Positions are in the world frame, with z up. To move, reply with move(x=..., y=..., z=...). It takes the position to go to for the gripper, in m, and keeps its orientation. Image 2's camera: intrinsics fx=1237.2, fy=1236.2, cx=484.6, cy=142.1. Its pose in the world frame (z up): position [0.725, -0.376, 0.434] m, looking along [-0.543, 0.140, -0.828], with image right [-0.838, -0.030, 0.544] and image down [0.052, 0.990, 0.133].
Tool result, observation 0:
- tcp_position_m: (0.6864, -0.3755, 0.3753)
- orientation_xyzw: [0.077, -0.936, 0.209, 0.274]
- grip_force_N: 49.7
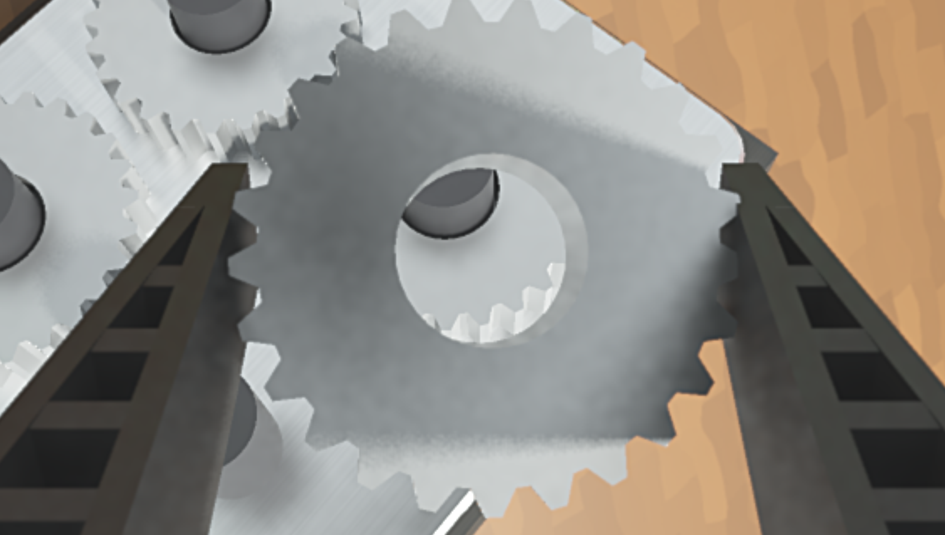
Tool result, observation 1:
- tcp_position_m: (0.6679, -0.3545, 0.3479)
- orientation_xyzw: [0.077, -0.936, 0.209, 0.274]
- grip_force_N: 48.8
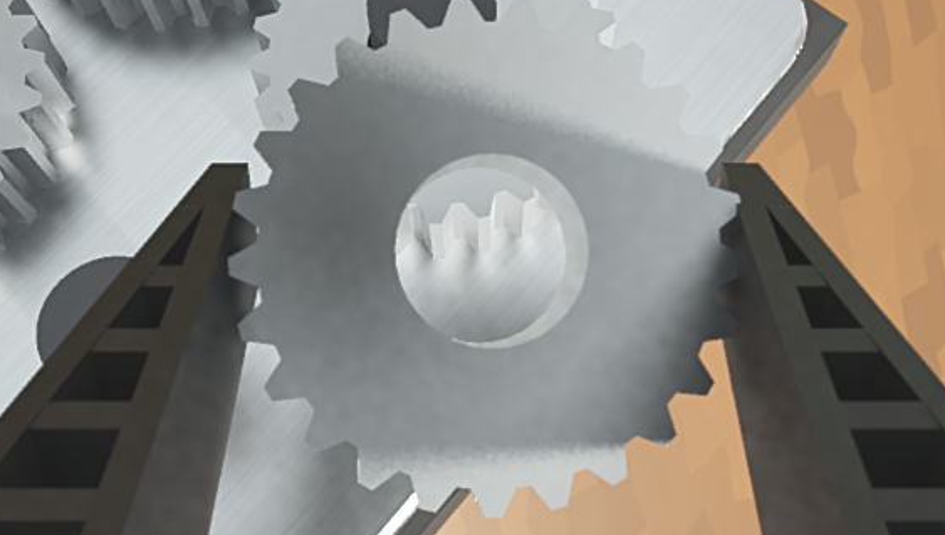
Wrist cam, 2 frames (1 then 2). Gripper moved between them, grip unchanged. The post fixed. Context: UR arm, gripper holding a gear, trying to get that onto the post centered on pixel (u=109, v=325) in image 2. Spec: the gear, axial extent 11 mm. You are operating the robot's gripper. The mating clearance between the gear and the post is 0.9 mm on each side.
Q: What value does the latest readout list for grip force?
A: 48.8 N
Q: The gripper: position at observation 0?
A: (0.6864, -0.3755, 0.3753)
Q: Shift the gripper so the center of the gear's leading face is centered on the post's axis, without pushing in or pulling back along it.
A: move(x=0.6965, y=-0.3502, z=0.3319)
